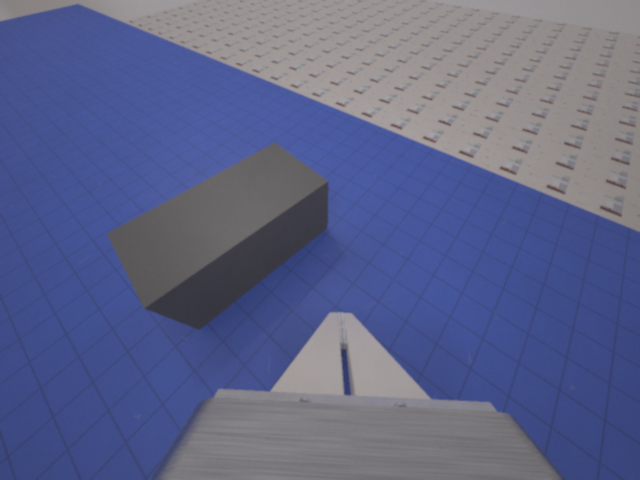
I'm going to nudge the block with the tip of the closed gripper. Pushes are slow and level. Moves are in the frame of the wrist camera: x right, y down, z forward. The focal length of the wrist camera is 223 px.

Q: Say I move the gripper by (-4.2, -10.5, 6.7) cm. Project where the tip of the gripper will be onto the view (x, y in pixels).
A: (293, 190)

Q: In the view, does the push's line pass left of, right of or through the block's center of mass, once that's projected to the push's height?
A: Right of it

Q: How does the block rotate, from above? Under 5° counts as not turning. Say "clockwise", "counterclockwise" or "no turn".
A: counterclockwise
